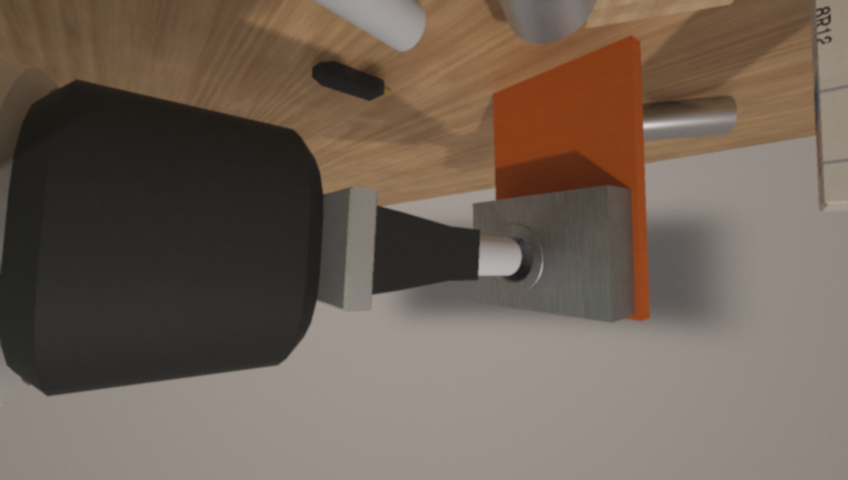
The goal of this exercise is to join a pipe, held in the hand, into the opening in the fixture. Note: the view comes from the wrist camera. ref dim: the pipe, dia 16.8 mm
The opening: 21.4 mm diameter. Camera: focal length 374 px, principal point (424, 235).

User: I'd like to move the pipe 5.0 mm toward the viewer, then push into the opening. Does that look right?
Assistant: No. That move goes the wrong way. Tilt the pipe's tail end 4° toward the bottom of the picture and 2° toward the viewer, pivoting on its tip. Move the pipe 5.0 mm away from the viewer. Then guide it straight in.
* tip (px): (506, 256)
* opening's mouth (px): (512, 258)
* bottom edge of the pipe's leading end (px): (507, 275)
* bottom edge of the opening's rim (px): (514, 281)
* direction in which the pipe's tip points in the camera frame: [0.81, 0.06, 0.59]
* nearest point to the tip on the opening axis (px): (498, 259)
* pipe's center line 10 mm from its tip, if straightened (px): (491, 257)
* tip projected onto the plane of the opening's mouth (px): (520, 255)
